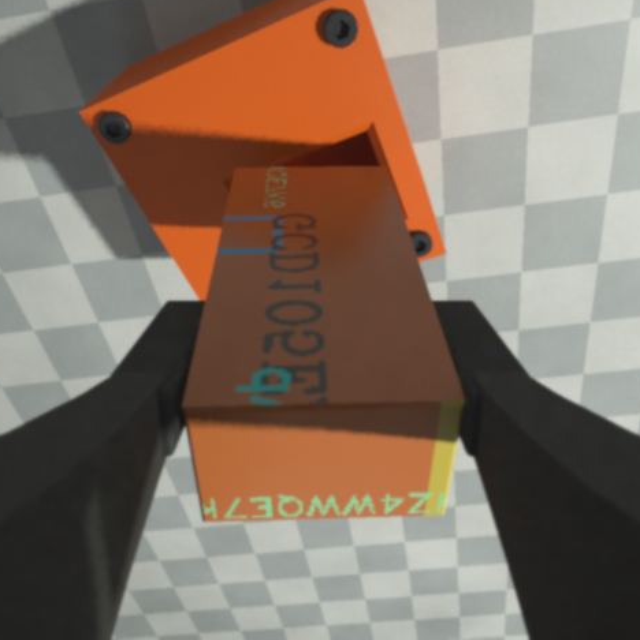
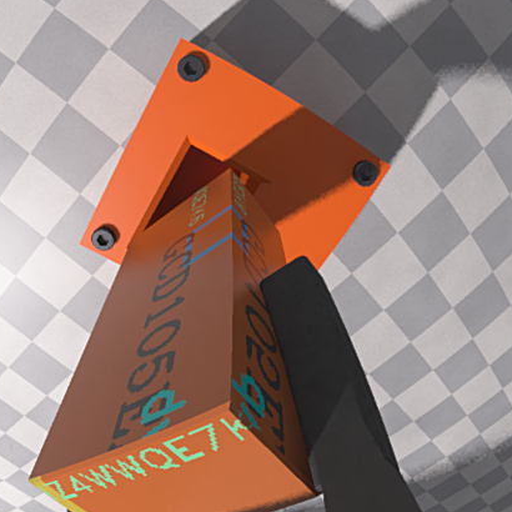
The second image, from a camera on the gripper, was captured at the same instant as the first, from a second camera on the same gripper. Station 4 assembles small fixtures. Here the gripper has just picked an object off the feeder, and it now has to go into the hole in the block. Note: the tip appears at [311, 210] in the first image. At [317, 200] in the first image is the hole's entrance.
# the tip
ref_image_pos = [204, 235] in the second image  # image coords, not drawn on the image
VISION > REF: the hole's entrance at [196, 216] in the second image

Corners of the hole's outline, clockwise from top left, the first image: [234, 185], [367, 133], [397, 214], [273, 258]
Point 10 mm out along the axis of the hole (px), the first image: [316, 220]
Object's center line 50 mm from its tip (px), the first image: [319, 361]
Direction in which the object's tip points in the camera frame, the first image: [-0.03, -0.57, 0.82]
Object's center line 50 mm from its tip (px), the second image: [185, 383]
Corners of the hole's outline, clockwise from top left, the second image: [190, 145], [261, 185], [201, 279], [135, 245]
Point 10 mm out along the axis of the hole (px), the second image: [195, 230]
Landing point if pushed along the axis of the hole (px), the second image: [205, 220]
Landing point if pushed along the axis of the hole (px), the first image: [312, 190]
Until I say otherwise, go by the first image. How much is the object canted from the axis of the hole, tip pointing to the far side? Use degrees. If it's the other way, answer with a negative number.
1.2
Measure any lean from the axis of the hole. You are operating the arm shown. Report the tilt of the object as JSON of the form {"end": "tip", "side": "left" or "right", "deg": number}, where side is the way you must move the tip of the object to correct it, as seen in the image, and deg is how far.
{"end": "tip", "side": "right", "deg": 2.7}
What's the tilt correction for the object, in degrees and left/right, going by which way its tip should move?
2.7° right
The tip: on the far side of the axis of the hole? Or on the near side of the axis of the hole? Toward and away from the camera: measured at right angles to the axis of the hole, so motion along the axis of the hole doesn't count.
Near side
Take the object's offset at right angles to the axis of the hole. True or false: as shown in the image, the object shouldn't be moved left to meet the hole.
True
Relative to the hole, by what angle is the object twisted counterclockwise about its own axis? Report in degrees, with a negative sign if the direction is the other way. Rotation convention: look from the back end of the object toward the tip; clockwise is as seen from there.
-22.3
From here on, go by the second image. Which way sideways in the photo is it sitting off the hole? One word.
right
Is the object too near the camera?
No
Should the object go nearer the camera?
Yes
